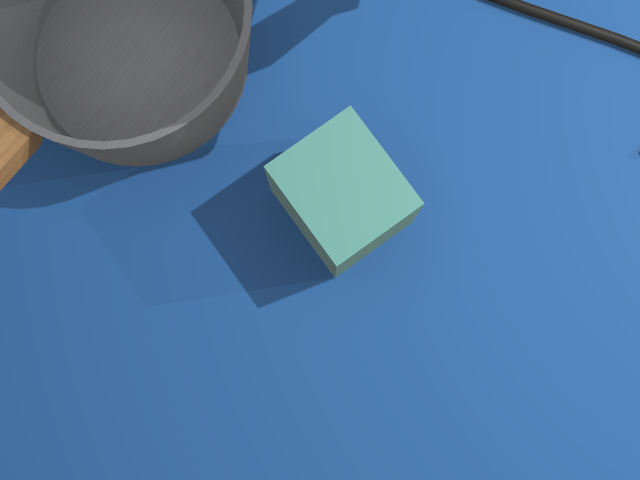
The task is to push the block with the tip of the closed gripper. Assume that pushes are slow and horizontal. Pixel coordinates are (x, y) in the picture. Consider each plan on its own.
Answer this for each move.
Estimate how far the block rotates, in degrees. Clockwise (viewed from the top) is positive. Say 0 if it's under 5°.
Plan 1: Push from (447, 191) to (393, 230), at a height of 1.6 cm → 24
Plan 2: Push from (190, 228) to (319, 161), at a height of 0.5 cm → 38
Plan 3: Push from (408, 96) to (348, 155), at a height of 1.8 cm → -18
